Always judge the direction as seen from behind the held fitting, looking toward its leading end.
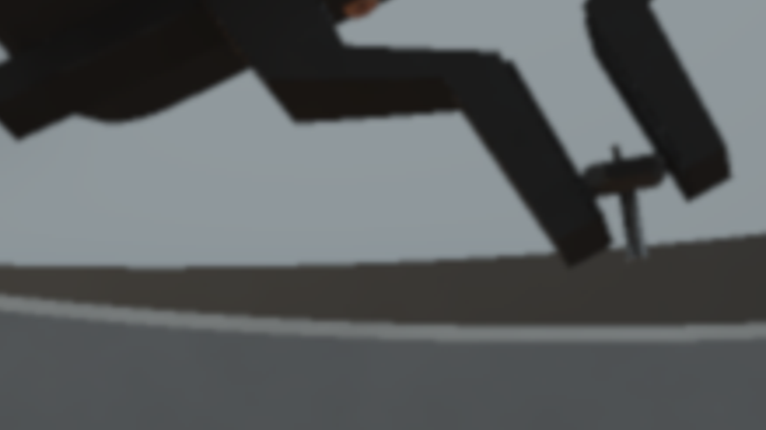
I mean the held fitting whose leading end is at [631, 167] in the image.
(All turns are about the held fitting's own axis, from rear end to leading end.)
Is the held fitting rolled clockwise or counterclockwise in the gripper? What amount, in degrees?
Counterclockwise, 19°
